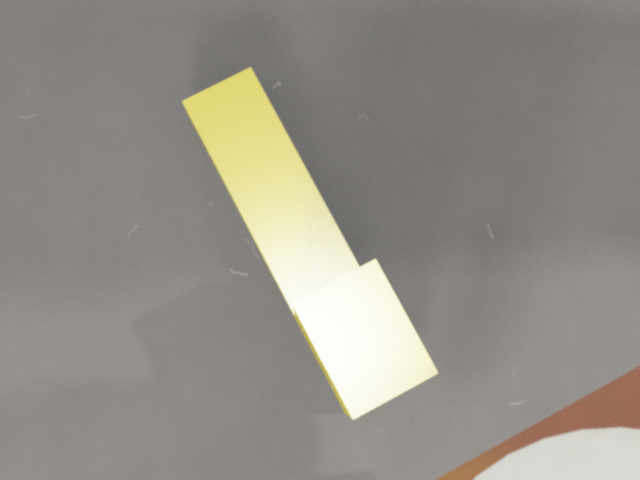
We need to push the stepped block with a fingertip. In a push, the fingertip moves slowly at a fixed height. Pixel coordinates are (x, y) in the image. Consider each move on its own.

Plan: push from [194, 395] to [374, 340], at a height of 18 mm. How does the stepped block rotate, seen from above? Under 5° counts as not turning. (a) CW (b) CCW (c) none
b

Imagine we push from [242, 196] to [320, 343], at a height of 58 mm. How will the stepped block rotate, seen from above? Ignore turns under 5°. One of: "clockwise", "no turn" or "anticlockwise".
anticlockwise

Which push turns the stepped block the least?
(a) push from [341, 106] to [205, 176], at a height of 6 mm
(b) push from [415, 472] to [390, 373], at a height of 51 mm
(b)

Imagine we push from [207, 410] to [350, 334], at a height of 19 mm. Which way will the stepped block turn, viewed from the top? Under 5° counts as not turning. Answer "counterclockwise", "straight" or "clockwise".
counterclockwise

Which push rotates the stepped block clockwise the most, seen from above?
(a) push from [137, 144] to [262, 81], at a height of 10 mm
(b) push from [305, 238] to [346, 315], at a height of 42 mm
(a)

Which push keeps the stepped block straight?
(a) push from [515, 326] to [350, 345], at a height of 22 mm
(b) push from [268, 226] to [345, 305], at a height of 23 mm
(b)
